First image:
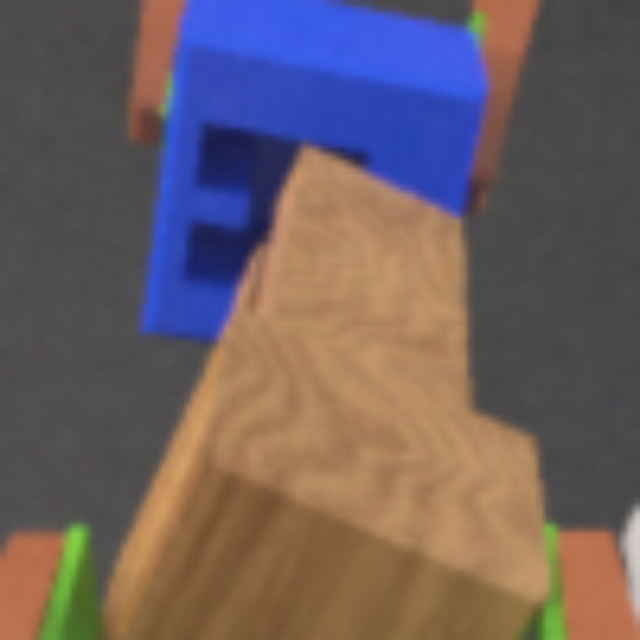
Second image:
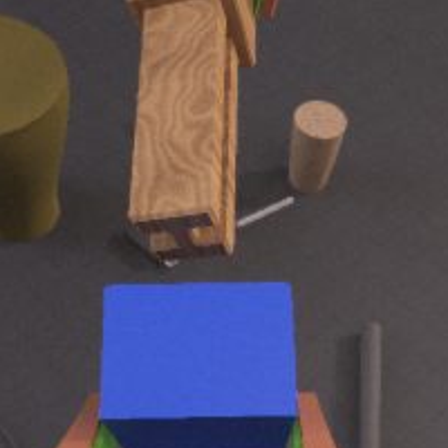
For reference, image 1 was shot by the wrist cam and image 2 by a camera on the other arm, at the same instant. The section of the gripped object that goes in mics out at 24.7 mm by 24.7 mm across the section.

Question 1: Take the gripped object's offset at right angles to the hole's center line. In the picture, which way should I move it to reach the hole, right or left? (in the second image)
right
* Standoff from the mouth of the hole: 25.2 mm
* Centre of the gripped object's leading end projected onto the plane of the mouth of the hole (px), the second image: (183, 315)
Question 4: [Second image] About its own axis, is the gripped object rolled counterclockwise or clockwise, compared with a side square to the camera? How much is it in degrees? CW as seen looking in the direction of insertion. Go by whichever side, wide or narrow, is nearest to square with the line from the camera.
21° clockwise
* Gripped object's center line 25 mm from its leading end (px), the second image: (186, 168)
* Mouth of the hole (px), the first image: (274, 218)
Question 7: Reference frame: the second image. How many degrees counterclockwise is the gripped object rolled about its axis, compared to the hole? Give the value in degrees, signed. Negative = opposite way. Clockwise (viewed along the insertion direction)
-15
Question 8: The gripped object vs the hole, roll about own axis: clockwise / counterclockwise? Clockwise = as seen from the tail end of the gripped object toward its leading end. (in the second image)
Clockwise
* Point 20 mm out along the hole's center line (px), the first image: (269, 263)
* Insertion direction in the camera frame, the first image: [-0.05, -0.54, 0.84]
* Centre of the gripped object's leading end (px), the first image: (348, 253)
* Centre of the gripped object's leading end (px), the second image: (183, 238)
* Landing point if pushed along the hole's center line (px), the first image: (348, 197)
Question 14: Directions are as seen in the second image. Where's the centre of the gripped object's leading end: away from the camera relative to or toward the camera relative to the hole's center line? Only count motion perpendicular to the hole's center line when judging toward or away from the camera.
Toward
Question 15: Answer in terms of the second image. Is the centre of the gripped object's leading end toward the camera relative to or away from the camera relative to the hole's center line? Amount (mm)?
5.0 mm toward
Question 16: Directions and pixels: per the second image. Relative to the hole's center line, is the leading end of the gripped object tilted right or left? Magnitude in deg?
2° left
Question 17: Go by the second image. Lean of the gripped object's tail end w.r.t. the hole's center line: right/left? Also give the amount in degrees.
2° right
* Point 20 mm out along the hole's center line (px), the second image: (220, 263)
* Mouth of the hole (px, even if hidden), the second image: (221, 323)
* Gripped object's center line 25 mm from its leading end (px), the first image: (341, 318)
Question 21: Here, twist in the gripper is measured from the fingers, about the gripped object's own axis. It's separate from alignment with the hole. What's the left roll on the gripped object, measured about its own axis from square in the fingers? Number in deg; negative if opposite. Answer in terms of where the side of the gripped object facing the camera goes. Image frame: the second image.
+27
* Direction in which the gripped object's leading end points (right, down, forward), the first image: [-0.01, -0.54, 0.84]
